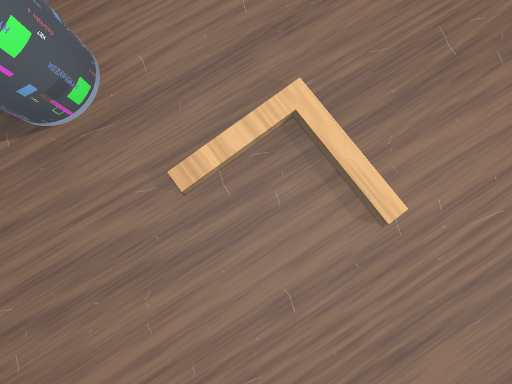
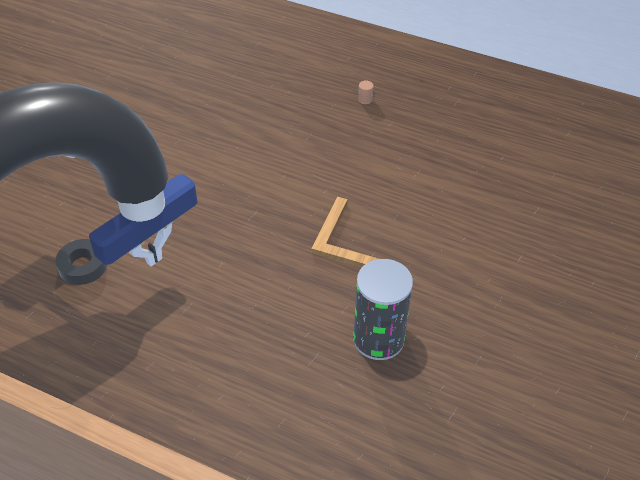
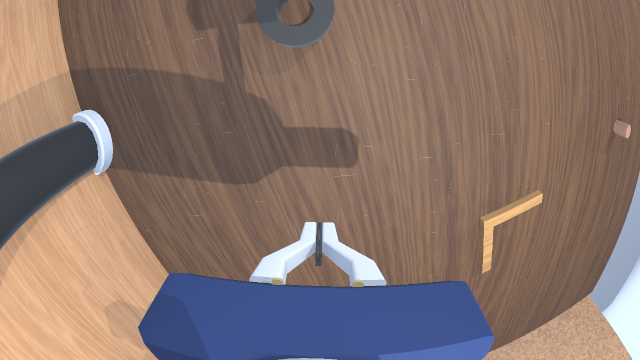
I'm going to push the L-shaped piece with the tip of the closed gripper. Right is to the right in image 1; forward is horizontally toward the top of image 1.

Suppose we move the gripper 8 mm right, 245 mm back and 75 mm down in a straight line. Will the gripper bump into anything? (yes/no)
no
